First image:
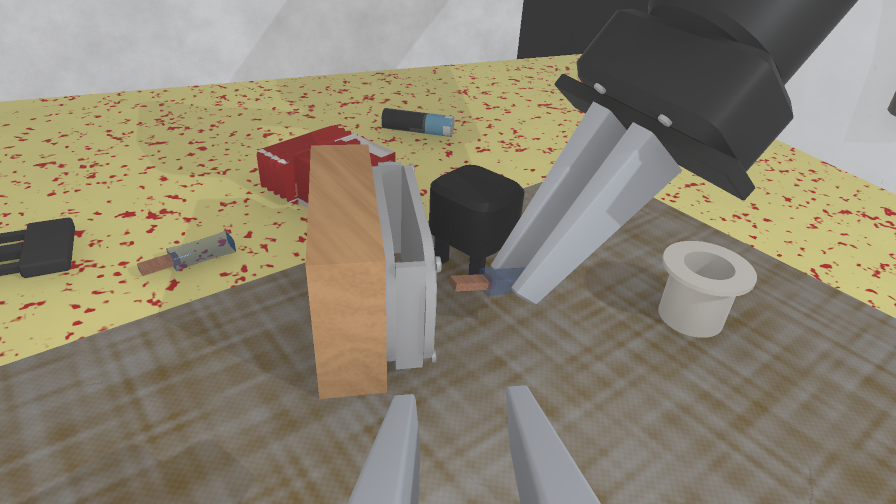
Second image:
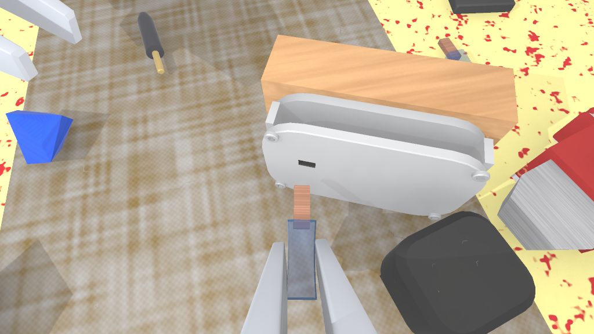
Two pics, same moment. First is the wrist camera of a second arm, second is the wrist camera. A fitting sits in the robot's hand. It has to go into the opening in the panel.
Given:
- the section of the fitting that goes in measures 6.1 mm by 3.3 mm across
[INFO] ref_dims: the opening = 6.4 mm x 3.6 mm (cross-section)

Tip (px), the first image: [452, 283]
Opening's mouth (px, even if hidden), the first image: [428, 281]
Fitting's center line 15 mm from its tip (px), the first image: [487, 281]
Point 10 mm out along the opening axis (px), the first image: [455, 280]
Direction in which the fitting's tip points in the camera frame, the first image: [-0.89, 0.02, -0.45]
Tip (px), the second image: [301, 186]
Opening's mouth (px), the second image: [306, 164]
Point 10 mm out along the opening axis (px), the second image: [301, 186]
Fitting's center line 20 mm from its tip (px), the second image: [301, 237]
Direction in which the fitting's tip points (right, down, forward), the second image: [0.01, -0.96, 0.28]
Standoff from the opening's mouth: 9.3 mm
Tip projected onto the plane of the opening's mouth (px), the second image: [306, 165]
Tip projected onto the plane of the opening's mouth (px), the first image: [428, 285]

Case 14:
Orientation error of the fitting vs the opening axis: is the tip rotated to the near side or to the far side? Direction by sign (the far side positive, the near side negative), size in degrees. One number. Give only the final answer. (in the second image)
-9

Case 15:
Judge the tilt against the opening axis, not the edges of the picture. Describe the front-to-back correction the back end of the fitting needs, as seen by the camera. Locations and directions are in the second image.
Leaning toward the camera

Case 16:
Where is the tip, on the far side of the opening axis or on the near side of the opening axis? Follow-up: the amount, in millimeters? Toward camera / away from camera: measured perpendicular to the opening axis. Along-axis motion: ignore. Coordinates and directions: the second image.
1.5 mm to the far side

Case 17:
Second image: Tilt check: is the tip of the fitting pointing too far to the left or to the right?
left

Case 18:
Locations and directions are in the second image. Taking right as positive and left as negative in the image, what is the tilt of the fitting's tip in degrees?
-13°
